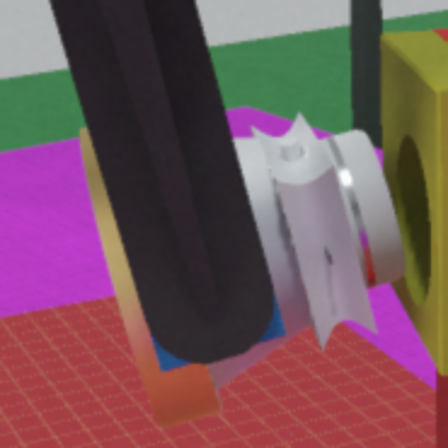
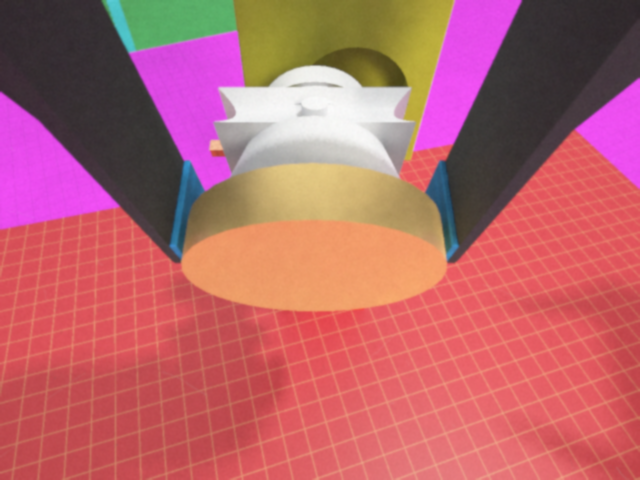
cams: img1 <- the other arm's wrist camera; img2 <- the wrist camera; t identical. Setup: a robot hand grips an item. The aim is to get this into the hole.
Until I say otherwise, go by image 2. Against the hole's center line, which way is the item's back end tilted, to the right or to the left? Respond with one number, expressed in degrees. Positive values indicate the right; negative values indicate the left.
-1
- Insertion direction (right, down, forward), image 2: [0.00, -0.80, 0.60]
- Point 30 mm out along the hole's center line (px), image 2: (358, 175)
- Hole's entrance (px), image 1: (412, 220)

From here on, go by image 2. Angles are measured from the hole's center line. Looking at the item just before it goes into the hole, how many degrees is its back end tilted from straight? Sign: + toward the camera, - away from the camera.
-12°
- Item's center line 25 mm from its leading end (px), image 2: (315, 182)
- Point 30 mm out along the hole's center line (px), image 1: (251, 232)
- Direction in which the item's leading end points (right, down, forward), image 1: [0.95, -0.27, 0.16]
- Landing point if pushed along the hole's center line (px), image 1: (401, 201)
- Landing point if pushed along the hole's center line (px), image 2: (315, 99)
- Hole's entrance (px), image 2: (352, 102)

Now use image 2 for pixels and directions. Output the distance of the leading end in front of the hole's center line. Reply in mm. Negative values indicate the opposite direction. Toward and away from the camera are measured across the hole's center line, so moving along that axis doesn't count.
1.5
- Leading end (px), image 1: (383, 202)
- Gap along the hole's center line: 3.6 mm
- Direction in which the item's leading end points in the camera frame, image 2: [0.00, -0.91, 0.42]
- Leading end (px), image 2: (315, 107)

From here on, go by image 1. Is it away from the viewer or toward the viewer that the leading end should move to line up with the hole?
Toward
